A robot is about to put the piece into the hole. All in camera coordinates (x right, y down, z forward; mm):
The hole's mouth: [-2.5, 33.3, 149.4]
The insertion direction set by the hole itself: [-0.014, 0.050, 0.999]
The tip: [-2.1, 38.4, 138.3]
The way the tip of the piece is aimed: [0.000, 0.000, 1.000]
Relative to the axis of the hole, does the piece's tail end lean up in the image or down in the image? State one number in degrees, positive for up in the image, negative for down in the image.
-3
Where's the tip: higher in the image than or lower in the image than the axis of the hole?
Lower
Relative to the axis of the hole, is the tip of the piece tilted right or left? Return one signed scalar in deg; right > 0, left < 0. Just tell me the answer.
1
